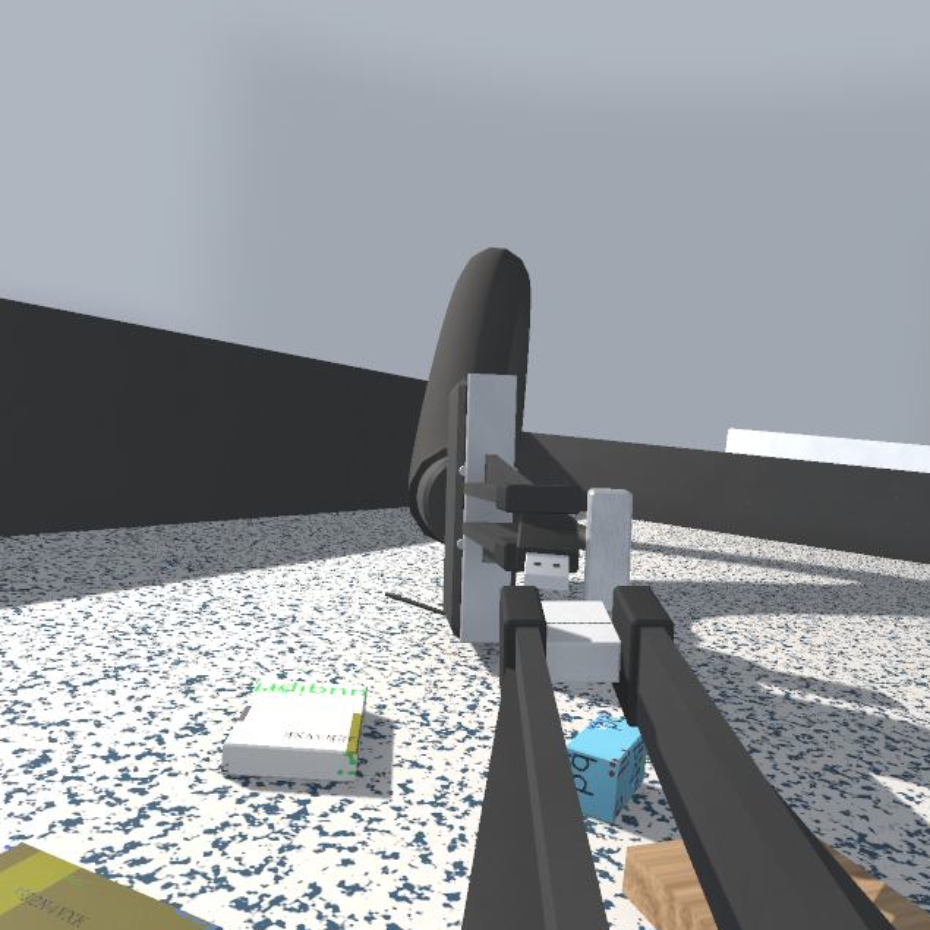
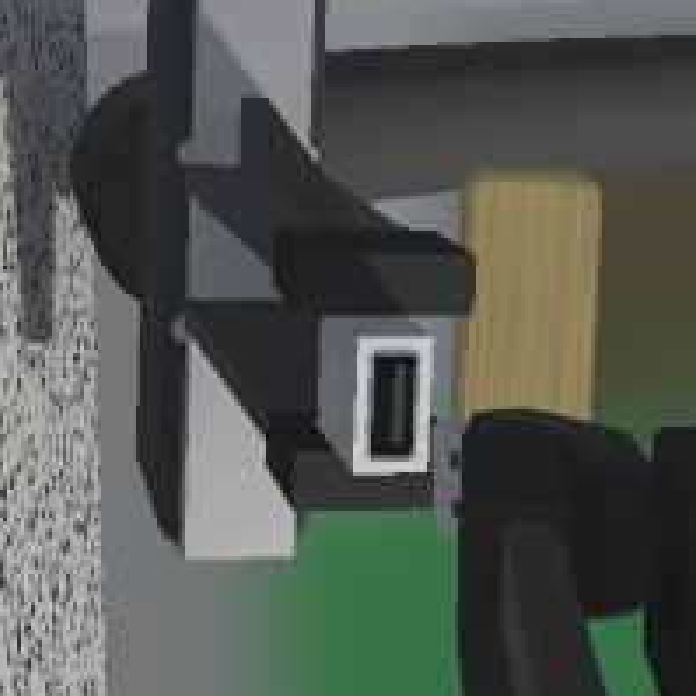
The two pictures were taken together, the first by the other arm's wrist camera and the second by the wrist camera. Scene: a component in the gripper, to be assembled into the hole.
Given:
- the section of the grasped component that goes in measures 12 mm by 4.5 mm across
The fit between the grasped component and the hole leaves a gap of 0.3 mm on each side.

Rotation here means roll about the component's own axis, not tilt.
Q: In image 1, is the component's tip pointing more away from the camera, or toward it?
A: toward
